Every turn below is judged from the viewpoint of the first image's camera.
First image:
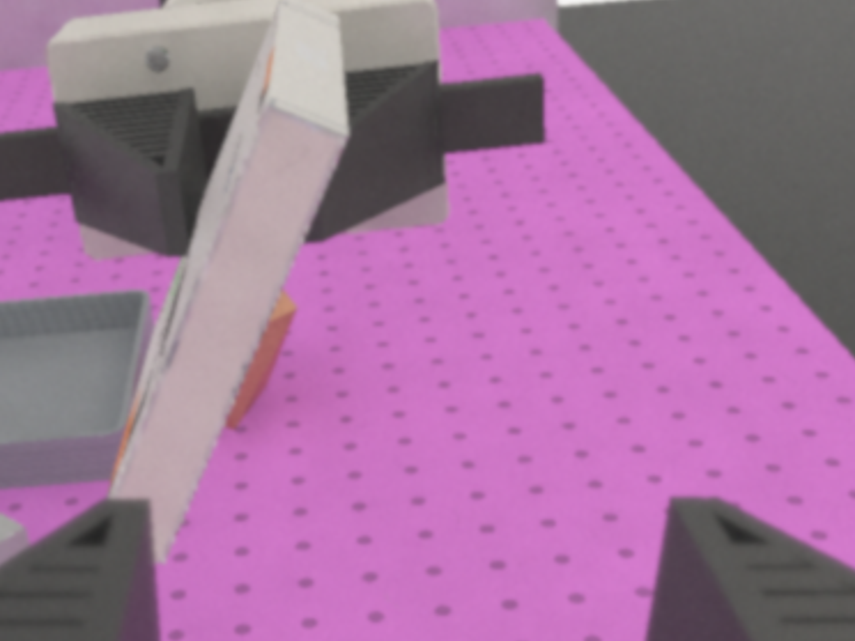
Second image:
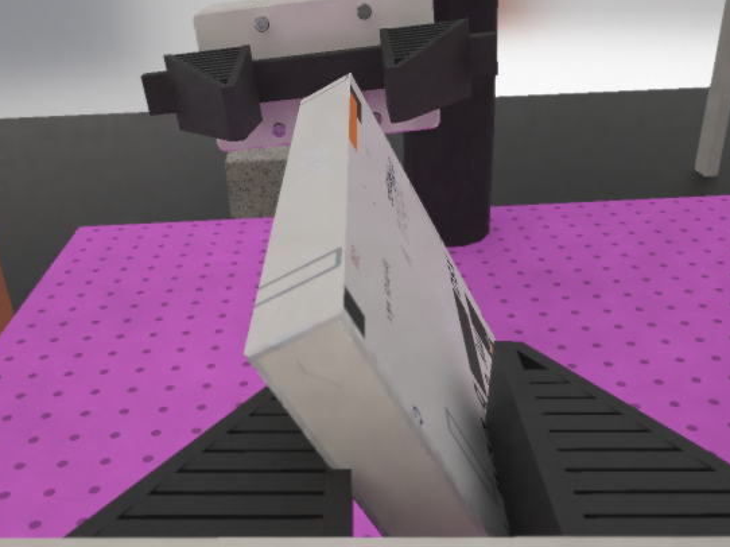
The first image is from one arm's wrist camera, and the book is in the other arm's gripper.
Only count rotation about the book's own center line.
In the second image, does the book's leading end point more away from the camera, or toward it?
Away
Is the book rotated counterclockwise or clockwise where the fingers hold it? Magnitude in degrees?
28.6° clockwise
